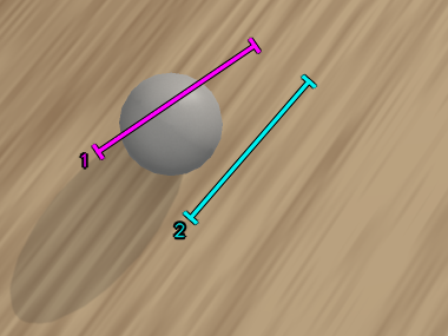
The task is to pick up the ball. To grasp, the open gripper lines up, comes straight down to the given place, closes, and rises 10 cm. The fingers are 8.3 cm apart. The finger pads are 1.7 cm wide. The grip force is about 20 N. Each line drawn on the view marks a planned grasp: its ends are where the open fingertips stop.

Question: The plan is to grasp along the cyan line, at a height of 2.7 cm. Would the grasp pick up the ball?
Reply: No.
